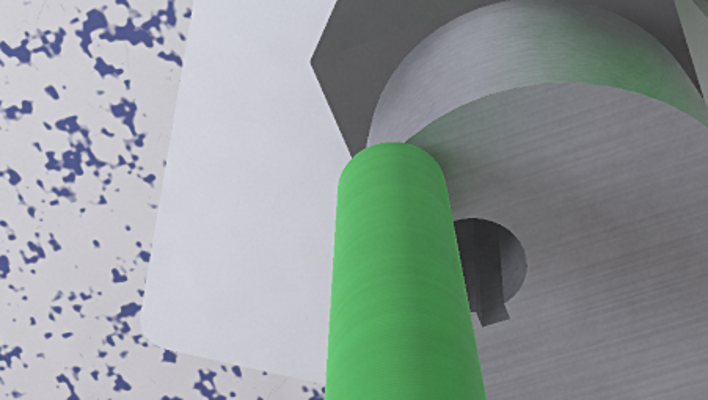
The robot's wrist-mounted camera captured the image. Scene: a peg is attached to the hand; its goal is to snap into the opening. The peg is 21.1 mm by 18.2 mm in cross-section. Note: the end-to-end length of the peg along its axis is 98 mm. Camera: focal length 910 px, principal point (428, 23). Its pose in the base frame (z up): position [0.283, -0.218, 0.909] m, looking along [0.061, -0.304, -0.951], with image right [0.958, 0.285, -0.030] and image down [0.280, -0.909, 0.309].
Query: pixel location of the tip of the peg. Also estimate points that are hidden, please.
(392, 191)

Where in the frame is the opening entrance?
(472, 266)

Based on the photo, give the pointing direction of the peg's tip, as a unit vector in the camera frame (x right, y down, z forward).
[-0.07, -0.28, 0.96]

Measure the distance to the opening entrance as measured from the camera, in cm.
16.3 cm

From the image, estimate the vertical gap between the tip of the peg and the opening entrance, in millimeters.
1.1

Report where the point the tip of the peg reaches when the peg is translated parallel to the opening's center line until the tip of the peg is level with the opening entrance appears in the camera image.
(392, 188)

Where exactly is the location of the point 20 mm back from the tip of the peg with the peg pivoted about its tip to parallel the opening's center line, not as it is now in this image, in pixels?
(382, 258)

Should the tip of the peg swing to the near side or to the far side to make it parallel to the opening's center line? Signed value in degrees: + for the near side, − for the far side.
2

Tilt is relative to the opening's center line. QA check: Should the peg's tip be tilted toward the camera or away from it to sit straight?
The tip should be tilted 2° toward the camera.

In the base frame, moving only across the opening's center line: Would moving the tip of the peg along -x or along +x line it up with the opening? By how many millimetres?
17.3 mm +x

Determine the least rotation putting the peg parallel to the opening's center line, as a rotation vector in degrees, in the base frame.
[3, -5, 0]

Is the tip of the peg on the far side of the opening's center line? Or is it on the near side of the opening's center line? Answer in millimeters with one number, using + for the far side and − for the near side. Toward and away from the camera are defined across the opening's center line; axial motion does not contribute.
-14.1

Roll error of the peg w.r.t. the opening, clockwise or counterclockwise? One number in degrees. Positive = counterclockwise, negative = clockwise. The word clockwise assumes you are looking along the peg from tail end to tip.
1

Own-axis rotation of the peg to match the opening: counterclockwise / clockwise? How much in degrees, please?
1 degree clockwise

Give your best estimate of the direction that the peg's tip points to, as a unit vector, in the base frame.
[-0.09, -0.05, -0.99]

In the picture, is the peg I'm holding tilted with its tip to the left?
Yes

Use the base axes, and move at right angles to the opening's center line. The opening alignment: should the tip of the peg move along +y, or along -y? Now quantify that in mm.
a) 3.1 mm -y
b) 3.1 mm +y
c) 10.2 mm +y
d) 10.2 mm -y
d
